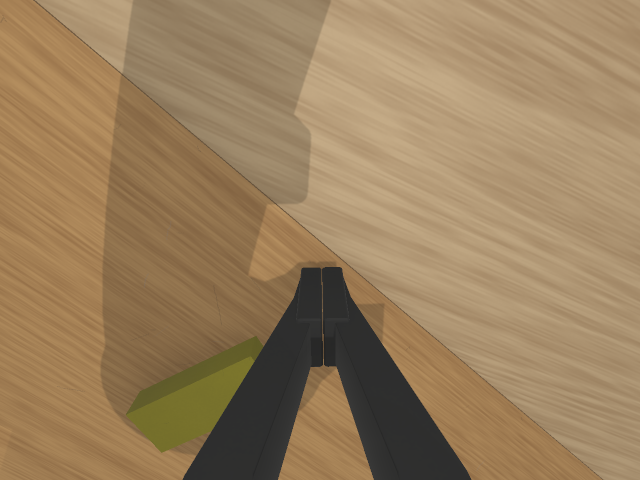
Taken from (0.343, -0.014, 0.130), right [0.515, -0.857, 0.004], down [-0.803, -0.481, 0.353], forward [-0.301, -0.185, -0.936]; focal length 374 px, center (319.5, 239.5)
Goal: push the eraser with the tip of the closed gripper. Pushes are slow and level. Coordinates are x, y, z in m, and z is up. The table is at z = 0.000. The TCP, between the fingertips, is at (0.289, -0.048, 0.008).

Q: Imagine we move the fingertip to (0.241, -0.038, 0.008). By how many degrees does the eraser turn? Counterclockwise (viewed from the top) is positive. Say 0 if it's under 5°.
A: 0

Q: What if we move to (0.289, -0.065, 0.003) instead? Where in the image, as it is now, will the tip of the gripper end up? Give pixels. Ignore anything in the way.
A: (359, 300)

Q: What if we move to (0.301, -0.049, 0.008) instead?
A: (341, 262)

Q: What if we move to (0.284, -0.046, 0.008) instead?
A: (311, 293)
